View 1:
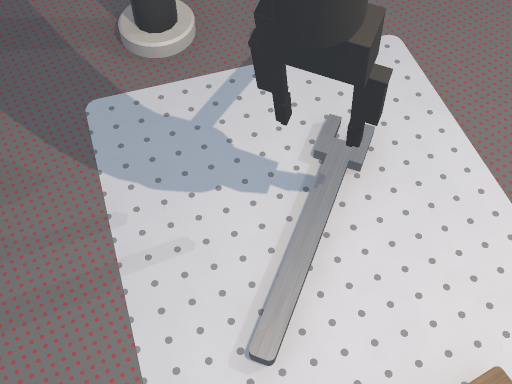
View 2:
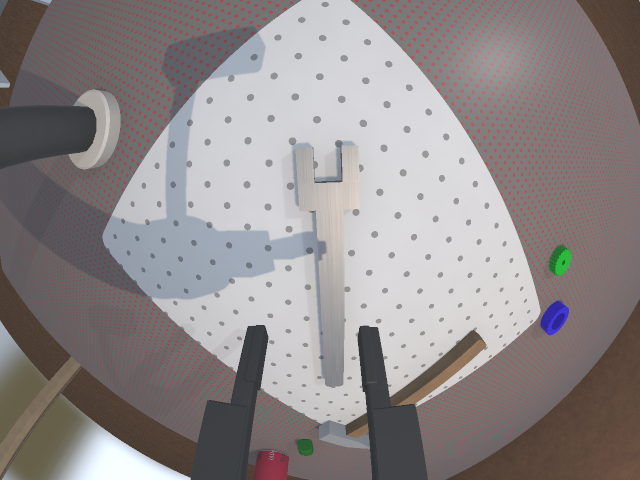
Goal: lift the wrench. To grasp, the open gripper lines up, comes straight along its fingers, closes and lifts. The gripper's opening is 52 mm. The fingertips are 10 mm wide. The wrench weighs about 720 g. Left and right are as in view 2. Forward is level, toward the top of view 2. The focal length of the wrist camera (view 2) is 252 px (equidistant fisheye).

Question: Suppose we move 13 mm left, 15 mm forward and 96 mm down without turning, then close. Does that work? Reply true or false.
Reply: false

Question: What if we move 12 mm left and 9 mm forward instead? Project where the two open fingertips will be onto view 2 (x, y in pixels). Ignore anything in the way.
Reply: (244, 317) and (337, 319)

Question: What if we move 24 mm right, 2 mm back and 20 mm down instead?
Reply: (310, 314) and (390, 312)

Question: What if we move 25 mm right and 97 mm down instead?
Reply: (314, 262) and (371, 262)

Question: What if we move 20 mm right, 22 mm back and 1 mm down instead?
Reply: (304, 357) and (387, 354)

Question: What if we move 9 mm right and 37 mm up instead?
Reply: (272, 381) and (385, 380)

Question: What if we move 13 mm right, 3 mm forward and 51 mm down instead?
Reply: (297, 284) and (367, 283)

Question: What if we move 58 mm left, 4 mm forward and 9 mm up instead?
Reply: (171, 326) and (252, 335)

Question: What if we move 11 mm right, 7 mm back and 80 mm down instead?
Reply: (298, 277) and (358, 277)
